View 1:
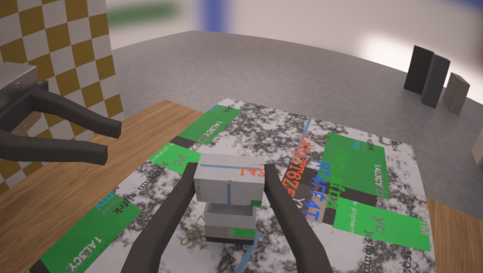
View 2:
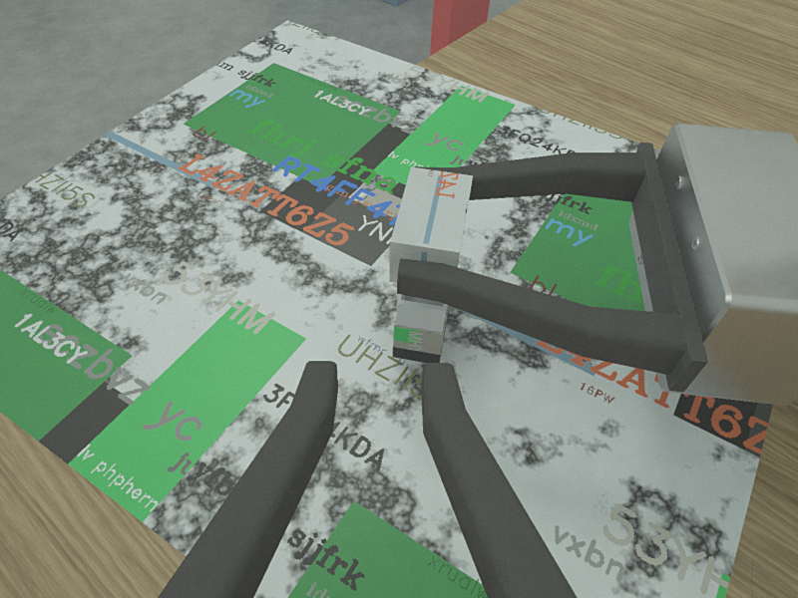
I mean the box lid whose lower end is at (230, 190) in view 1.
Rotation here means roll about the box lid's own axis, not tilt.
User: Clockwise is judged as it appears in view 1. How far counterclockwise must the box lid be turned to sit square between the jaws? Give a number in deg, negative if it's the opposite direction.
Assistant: 4

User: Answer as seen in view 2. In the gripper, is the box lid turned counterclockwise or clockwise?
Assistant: Clockwise

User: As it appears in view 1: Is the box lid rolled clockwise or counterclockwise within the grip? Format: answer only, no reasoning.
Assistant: Clockwise
